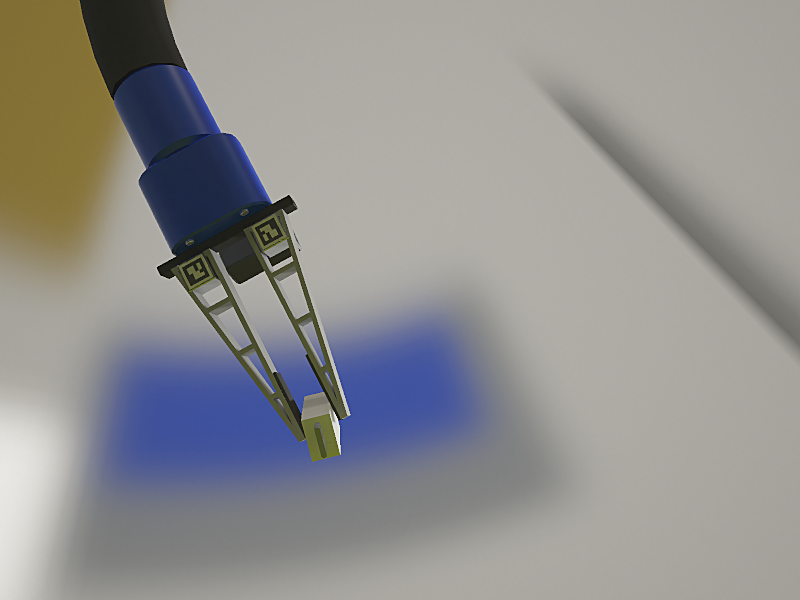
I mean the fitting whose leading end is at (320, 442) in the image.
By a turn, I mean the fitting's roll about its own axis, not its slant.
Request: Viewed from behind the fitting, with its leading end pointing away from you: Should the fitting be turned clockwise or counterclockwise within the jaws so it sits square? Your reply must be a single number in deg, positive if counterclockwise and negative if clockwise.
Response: -15
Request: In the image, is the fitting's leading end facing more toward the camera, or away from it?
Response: toward
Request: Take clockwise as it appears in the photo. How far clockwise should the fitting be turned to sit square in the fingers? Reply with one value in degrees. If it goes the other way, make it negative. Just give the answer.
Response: -15
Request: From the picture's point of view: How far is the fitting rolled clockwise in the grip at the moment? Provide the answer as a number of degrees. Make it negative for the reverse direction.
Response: 15
